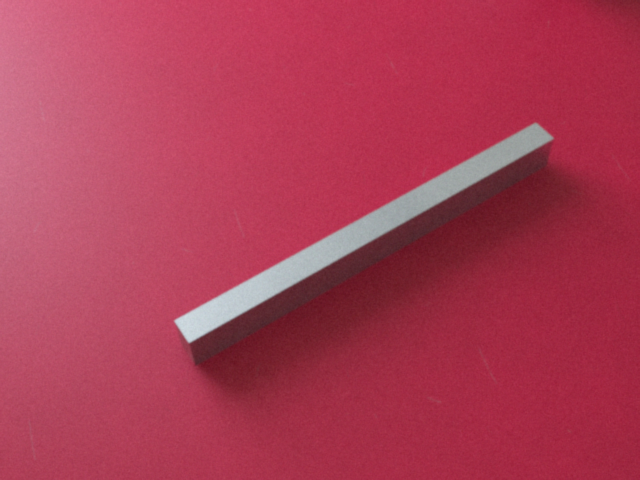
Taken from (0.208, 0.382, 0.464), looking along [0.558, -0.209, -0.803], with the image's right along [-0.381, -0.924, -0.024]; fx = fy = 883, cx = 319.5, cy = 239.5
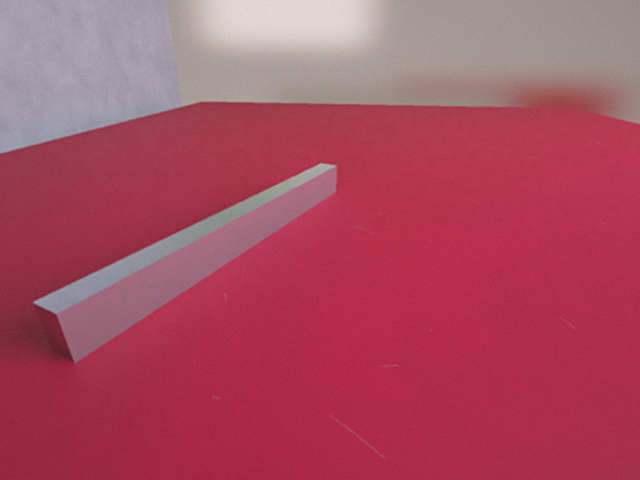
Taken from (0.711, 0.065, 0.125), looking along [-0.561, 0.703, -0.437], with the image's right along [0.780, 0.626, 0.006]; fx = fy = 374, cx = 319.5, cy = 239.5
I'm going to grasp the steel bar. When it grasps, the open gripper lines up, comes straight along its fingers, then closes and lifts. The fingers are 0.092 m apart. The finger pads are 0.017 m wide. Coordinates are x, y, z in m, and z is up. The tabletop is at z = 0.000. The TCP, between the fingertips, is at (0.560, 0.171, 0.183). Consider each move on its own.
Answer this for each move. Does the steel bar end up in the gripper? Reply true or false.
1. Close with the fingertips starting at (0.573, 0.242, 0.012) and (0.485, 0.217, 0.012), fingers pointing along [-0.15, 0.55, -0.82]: true
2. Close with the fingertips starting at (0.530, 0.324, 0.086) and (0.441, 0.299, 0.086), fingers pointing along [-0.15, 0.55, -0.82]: false
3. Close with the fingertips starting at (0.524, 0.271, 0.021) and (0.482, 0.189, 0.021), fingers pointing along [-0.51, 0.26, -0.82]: false
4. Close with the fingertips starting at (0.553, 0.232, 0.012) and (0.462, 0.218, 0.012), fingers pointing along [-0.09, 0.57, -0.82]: true
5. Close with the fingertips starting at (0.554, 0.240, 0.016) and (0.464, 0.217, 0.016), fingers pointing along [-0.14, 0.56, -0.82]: true
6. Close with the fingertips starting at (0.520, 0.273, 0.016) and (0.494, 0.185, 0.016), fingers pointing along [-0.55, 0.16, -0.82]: false
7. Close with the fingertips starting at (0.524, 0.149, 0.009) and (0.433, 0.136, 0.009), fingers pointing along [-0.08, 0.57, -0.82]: false
